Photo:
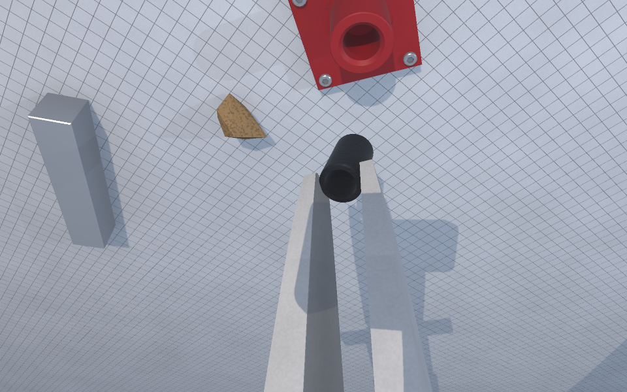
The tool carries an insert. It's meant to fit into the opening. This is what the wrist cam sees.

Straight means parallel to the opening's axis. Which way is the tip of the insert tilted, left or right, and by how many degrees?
Right, 11 degrees

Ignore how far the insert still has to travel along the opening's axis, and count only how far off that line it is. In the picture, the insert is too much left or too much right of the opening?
Too much left

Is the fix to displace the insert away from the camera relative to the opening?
No

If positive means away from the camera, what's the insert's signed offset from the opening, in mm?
+25.9 mm

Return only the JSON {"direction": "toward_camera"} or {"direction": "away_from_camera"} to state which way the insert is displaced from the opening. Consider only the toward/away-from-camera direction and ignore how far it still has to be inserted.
{"direction": "away_from_camera"}

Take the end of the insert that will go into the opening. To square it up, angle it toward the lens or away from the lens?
Toward the lens

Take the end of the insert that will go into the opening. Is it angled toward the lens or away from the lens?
Away from the lens

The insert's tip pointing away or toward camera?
away
